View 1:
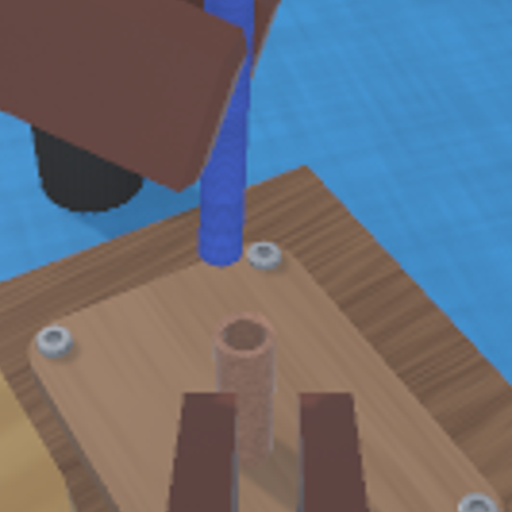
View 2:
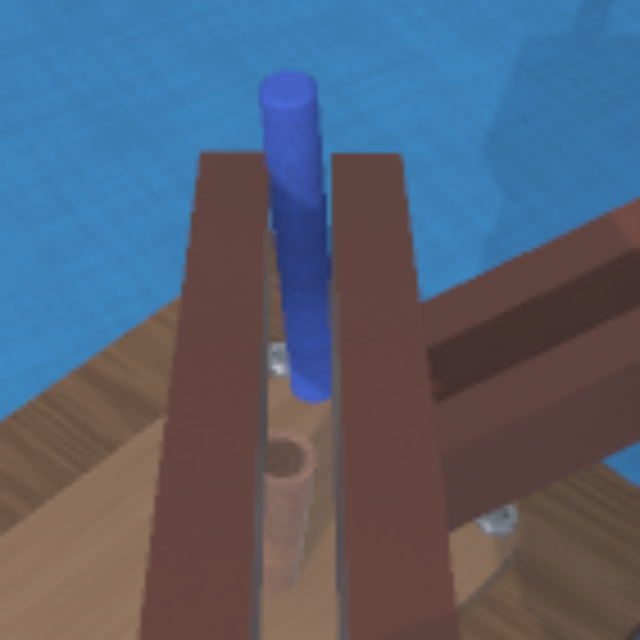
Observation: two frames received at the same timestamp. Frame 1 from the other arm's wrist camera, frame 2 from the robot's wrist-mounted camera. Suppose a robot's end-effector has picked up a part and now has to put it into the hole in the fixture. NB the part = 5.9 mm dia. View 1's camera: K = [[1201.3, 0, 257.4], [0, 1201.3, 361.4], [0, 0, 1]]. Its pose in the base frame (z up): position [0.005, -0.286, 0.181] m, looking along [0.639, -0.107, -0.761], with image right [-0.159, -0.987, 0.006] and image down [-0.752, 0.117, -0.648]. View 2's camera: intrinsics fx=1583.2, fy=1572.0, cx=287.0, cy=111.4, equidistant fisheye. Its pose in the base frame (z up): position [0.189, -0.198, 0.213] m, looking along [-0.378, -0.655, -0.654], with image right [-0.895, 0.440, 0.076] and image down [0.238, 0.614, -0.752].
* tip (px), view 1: (220, 256)
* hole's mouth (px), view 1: (244, 333)
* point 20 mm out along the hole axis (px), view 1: (244, 236)
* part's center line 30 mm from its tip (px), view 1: (227, 55)
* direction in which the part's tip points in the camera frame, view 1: [-0.05, 0.75, 0.66]
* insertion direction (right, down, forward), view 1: [-0.01, 0.65, 0.76]
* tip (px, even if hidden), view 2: (315, 386)
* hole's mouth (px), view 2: (281, 456)
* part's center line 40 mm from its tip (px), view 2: (292, 144)
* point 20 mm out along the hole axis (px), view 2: (293, 359)
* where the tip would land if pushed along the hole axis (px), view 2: (303, 473)
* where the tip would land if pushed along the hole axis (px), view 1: (222, 343)

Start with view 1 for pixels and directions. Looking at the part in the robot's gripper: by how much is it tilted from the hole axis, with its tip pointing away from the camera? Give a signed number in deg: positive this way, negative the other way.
-8

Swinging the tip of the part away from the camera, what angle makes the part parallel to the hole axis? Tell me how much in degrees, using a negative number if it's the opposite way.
8

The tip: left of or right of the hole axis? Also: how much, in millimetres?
left, 3.3 mm

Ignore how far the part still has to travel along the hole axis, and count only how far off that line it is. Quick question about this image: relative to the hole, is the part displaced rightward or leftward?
It's displaced leftward.

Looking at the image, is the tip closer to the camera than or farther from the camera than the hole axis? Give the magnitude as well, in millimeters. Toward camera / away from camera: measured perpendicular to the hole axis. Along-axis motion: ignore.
closer, 1.9 mm

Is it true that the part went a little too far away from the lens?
No

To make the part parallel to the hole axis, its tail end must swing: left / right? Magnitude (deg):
left, 3 deg

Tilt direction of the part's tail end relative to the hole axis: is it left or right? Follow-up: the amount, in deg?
right, 3 deg
